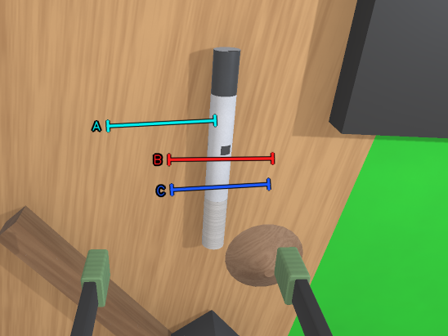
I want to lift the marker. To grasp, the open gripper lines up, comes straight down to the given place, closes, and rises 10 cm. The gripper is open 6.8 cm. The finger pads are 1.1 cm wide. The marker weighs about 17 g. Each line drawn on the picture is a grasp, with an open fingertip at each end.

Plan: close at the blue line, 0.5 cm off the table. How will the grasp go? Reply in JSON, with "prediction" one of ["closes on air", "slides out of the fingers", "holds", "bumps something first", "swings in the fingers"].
{"prediction": "holds"}
